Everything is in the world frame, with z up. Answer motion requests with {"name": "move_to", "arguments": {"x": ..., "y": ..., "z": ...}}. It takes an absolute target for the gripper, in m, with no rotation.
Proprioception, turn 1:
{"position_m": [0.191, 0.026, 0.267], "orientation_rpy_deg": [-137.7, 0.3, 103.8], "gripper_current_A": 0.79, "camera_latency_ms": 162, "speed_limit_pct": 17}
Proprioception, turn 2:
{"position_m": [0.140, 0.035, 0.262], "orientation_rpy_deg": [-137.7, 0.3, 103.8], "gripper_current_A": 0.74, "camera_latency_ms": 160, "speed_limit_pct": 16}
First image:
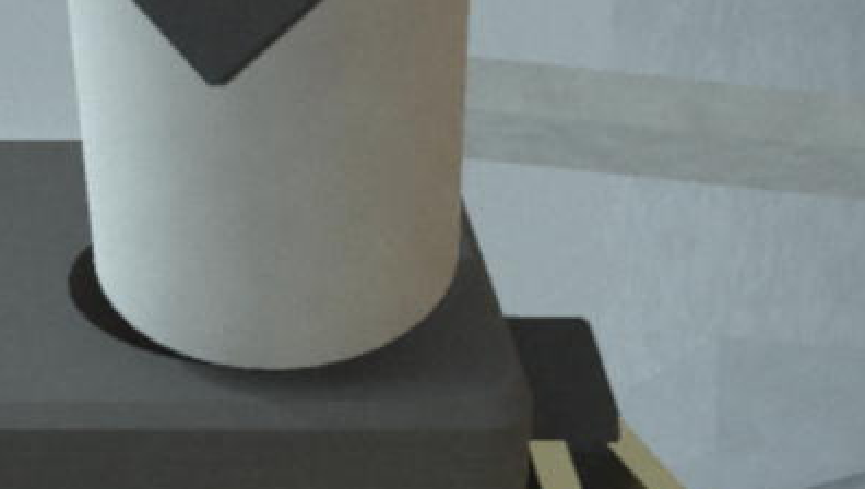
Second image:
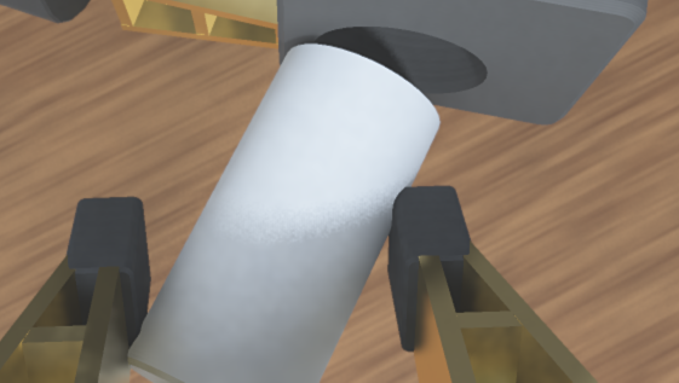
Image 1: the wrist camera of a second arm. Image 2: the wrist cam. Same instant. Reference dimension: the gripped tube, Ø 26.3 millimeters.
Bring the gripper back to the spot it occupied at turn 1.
{"name": "move_to", "arguments": {"x": 0.191, "y": 0.026, "z": 0.267}}
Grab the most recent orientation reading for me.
[-137.7, 0.3, 103.8]
